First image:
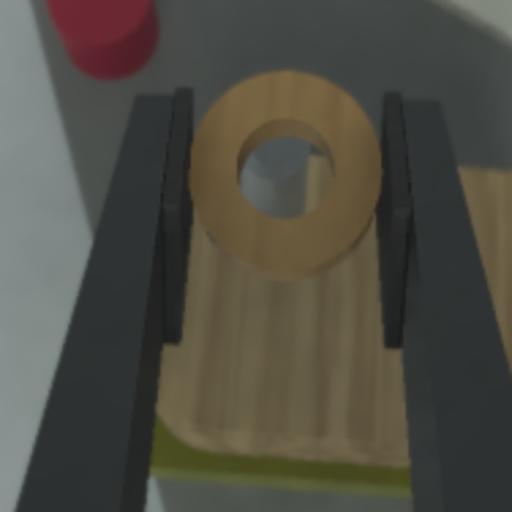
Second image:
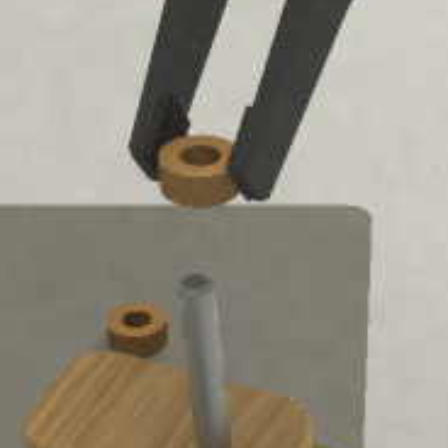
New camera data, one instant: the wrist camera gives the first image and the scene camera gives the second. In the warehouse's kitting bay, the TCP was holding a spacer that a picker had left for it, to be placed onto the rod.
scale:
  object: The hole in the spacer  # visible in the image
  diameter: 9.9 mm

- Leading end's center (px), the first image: (286, 183)
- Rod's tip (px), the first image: (274, 141)
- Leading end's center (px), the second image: (200, 187)
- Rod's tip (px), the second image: (195, 281)
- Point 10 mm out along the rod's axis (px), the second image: (191, 248)
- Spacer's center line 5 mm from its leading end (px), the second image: (200, 168)
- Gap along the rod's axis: 19.8 mm
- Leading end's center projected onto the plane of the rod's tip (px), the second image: (208, 253)
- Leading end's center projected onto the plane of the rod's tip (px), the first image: (284, 233)
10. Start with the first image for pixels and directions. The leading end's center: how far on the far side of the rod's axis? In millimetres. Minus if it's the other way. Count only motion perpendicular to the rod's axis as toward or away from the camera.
-10.9
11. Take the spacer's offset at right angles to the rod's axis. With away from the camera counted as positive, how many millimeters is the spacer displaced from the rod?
-10.9 mm
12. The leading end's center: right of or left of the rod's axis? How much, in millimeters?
Right, 1.5 mm
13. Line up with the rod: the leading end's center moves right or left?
Left
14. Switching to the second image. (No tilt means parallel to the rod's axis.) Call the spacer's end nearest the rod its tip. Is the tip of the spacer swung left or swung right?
It's swung left.
